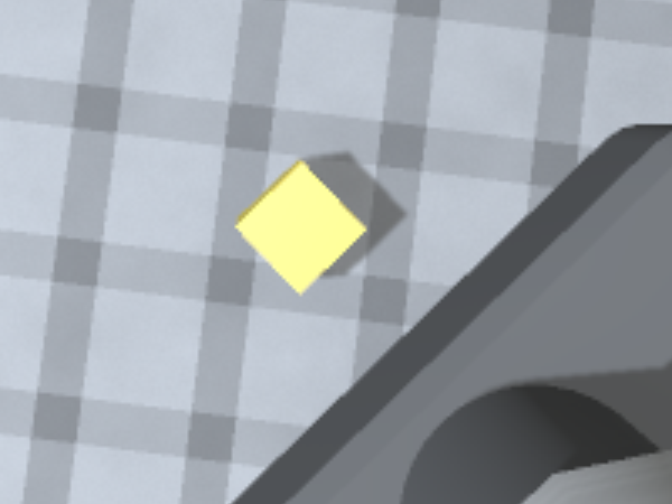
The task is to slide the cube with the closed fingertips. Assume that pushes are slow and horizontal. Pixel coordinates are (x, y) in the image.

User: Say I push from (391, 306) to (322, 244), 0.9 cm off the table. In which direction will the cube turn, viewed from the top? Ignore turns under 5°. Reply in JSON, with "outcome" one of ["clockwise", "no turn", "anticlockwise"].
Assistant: {"outcome": "no turn"}
